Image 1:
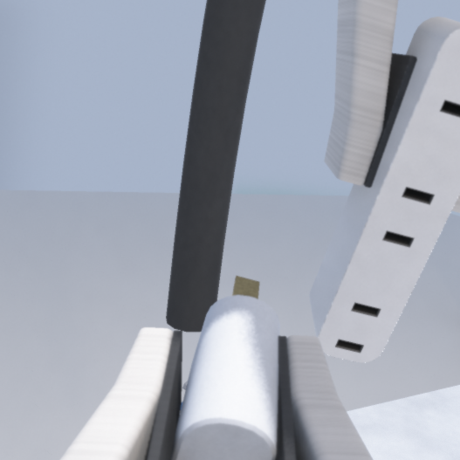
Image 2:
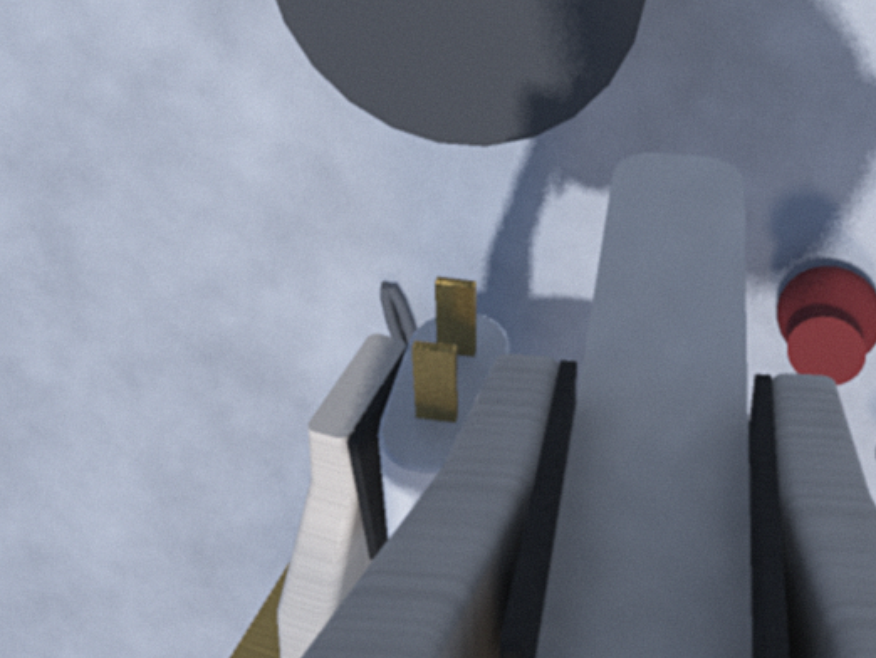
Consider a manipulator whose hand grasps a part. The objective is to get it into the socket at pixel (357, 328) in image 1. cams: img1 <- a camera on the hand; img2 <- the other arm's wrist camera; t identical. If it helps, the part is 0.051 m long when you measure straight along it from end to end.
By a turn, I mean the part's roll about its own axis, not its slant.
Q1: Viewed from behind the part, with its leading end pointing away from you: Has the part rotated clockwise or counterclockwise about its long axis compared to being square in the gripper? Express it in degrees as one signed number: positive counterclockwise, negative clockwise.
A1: -12
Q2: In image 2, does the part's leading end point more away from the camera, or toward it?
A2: Toward
